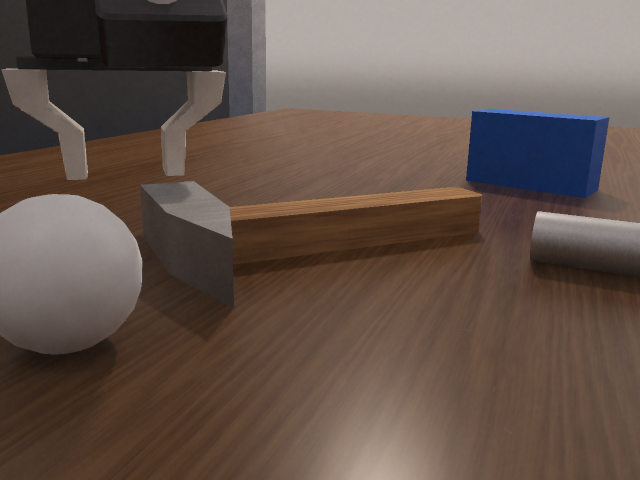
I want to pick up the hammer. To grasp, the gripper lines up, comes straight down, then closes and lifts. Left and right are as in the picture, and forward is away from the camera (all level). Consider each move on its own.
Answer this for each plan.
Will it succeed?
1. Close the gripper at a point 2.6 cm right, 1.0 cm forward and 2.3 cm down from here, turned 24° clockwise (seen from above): No
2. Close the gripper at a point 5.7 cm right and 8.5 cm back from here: No
